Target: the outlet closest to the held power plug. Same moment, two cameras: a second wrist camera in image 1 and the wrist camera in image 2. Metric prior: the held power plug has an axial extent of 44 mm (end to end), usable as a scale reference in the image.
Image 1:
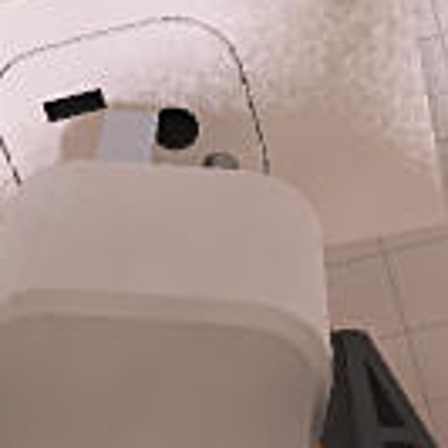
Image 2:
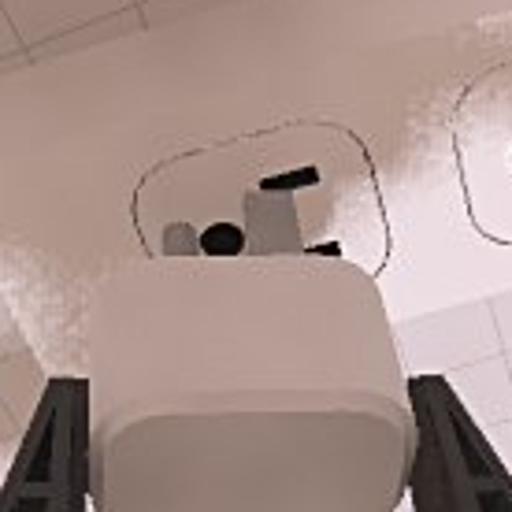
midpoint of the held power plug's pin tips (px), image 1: (172, 163)
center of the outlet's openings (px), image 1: (129, 139)
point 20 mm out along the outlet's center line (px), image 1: (112, 228)
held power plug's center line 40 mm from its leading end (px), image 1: (148, 379)
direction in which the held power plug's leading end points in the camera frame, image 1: [0.02, -0.68, 0.73]
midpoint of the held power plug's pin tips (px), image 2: (224, 234)
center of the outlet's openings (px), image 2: (264, 229)
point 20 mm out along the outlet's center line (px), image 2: (280, 326)
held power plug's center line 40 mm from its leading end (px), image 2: (250, 457)
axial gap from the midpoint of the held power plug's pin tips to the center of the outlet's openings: 3 mm
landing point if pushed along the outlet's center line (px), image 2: (222, 221)
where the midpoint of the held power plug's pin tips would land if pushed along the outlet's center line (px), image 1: (173, 151)
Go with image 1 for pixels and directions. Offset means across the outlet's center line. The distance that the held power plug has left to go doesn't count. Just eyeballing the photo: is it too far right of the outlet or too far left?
It's too far right.
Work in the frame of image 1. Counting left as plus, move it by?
6 mm
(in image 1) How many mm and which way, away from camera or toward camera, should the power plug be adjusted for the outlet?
1 mm toward the camera.
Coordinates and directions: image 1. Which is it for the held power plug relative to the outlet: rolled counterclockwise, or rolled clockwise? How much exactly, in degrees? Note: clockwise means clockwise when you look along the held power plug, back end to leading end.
clockwise, 19 degrees
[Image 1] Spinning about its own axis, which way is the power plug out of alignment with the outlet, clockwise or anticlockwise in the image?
It's out clockwise.
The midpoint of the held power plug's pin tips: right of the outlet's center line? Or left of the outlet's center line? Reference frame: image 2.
left
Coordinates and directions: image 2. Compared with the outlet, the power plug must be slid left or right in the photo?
Right
